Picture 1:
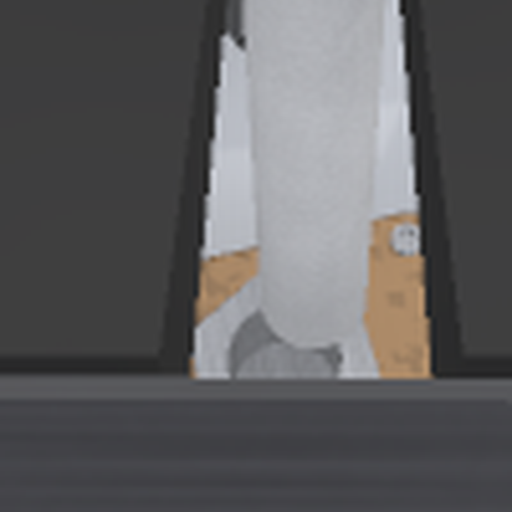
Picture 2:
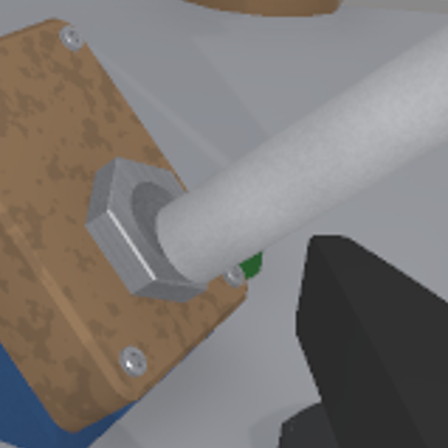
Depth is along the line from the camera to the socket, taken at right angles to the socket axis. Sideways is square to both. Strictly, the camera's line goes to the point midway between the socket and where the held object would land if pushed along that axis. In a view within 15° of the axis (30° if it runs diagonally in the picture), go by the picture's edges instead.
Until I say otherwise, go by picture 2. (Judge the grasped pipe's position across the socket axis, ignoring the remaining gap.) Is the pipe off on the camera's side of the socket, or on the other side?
the camera's side
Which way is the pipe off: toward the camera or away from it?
Toward the camera, 5.0 mm.
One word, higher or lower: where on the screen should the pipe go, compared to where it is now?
higher
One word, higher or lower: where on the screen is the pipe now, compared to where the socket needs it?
lower
